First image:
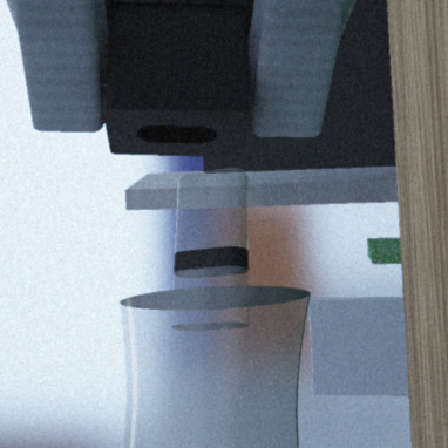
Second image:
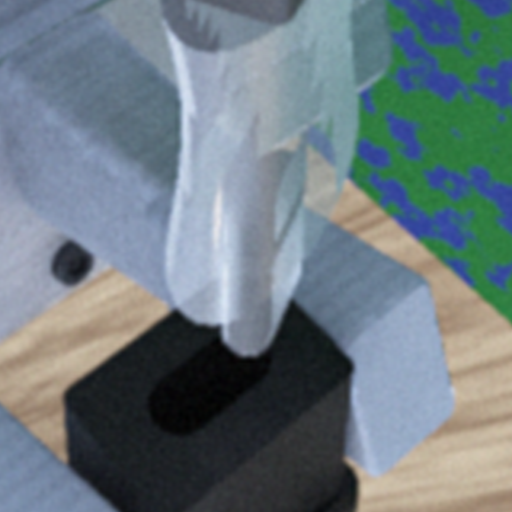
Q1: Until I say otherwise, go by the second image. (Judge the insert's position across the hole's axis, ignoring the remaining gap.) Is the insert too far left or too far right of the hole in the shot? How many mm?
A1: Right, 3.6 mm
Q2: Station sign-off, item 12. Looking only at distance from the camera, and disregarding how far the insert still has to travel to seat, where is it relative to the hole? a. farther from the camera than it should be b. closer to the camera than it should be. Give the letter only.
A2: a
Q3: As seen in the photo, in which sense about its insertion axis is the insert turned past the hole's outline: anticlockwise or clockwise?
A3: anticlockwise
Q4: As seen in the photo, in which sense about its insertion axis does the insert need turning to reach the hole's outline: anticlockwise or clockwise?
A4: clockwise
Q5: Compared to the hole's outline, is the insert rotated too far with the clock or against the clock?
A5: against
